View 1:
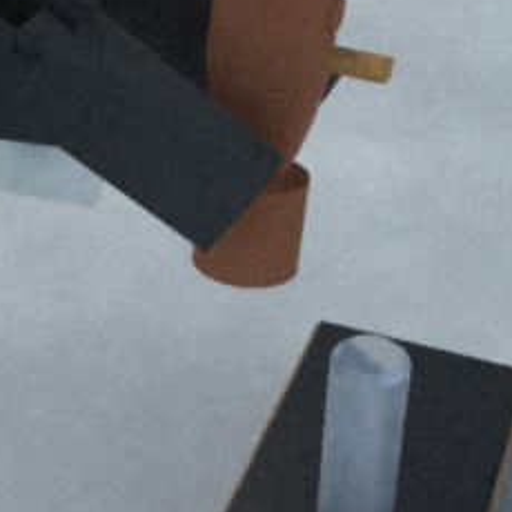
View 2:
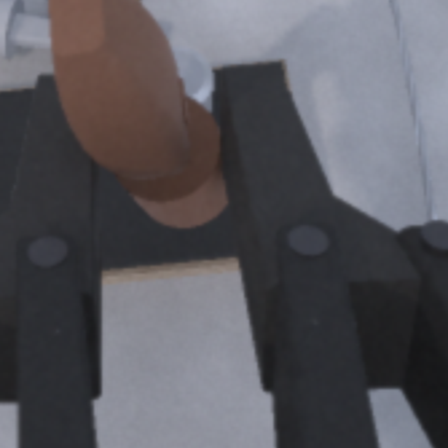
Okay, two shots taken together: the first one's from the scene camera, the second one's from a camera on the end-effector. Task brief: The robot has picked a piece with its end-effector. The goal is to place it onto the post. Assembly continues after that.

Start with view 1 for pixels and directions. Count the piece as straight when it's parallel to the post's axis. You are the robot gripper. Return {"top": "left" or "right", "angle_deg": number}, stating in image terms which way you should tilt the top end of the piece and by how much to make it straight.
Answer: {"top": "left", "angle_deg": 3}

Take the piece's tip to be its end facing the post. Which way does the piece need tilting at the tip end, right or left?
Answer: Right

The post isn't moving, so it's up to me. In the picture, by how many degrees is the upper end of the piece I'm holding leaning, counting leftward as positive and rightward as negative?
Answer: -3°

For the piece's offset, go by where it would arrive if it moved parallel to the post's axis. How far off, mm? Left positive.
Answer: 22.5 mm

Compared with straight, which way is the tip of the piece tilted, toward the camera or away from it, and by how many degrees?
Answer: Toward the camera, 10°

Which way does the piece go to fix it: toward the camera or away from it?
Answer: Toward the camera, 7.8 mm.

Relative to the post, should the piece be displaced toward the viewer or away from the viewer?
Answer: Toward the viewer

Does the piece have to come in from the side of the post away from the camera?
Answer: Yes
